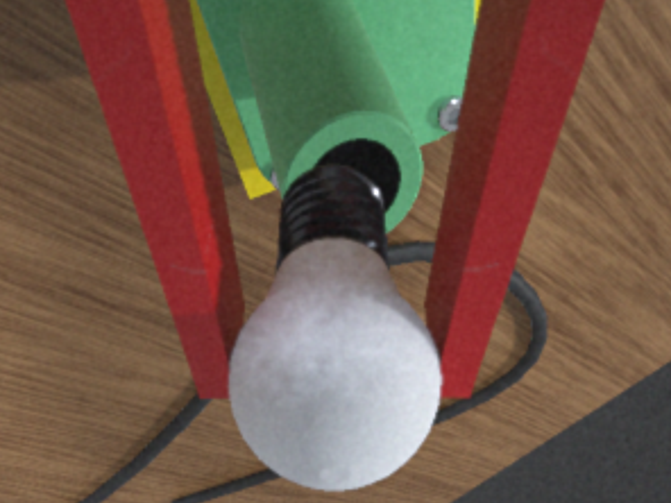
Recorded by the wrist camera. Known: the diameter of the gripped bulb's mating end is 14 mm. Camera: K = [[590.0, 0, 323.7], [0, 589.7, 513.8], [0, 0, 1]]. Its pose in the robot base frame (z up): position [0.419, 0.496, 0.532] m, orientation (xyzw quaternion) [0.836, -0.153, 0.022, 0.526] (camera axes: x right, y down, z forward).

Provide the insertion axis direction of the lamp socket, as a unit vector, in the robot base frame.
[0.00, 0.00, -1.00]
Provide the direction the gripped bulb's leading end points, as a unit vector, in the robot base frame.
[0.19, -0.05, -0.98]
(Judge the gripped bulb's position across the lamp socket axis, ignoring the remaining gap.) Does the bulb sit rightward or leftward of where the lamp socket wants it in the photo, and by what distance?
Leftward, 3.9 mm
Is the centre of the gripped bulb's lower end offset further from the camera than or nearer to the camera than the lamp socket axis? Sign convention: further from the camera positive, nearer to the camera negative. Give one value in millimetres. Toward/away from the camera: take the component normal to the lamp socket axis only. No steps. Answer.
-7.8
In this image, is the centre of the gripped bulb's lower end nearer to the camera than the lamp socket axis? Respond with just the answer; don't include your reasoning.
yes
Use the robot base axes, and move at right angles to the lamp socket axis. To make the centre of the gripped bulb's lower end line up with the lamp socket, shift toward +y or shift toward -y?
-y
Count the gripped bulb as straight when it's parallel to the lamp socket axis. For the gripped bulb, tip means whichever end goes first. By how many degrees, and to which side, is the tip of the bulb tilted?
11° to the right
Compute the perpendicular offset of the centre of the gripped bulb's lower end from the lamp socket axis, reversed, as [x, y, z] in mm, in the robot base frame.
[4.5, -7.5, 0.0]
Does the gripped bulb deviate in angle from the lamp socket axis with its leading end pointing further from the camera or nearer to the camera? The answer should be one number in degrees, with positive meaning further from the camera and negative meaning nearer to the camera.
4
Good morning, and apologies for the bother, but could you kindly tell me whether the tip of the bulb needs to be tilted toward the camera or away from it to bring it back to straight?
Toward
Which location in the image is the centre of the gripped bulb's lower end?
[331, 212]
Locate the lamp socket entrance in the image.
[353, 188]
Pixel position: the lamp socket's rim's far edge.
[365, 227]
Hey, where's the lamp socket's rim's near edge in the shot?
[339, 143]
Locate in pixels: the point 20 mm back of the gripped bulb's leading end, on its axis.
[333, 326]
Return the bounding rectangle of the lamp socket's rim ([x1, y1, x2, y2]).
[305, 138, 401, 232]
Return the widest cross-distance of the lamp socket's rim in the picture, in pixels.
103
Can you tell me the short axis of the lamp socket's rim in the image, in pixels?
86
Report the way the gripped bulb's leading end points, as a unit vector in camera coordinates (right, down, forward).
[0.00, -0.89, 0.46]
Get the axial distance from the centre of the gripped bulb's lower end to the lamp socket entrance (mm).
13.2
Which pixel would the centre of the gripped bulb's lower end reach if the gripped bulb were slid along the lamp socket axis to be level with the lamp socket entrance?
[312, 152]
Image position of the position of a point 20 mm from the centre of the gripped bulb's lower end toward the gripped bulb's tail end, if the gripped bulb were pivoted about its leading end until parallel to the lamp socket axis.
[367, 324]
